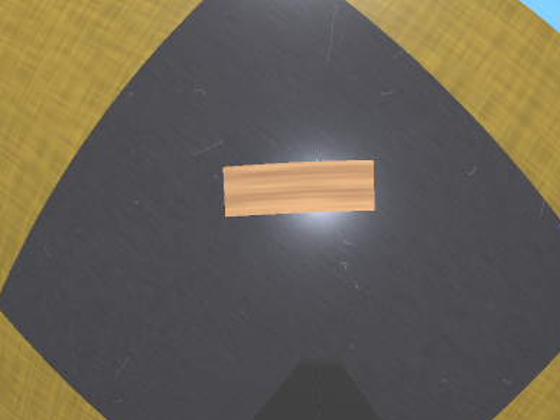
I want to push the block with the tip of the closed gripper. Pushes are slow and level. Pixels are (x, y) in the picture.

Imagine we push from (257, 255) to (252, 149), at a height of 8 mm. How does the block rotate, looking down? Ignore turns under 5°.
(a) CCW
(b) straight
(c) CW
c
